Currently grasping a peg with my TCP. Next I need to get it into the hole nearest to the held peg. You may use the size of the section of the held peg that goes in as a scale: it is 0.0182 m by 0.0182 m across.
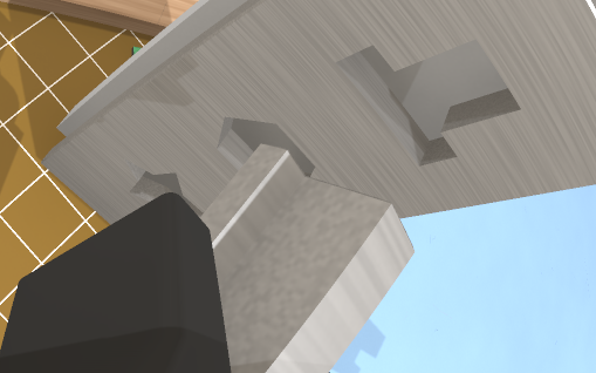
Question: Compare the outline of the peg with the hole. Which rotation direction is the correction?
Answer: Counterclockwise

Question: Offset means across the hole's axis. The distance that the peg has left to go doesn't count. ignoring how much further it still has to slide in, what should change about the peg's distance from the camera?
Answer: make it closer

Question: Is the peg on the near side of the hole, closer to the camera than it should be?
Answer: No

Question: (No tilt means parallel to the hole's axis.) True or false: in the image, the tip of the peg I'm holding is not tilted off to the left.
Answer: True

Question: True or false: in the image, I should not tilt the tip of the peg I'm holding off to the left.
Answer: False

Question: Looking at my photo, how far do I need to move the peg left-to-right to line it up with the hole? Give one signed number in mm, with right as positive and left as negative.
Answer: +5 mm

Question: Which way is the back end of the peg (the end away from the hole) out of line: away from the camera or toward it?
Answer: Away from the camera

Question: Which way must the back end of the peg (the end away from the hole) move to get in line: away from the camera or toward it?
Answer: Toward it
